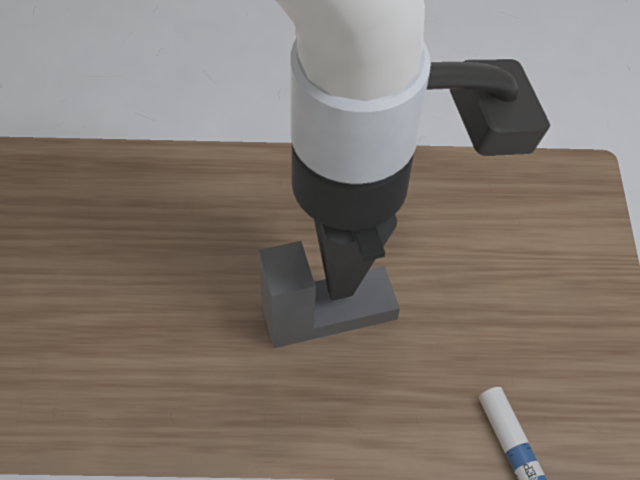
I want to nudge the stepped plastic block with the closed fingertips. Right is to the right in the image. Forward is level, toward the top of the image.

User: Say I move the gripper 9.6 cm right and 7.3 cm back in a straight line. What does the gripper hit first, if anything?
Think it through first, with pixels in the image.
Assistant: Path of the gripper's tip: (340, 294) to (492, 396)
Height above the table: 2.2 cm to 2.2 cm
Nothing is in the way.
Answer: Nothing
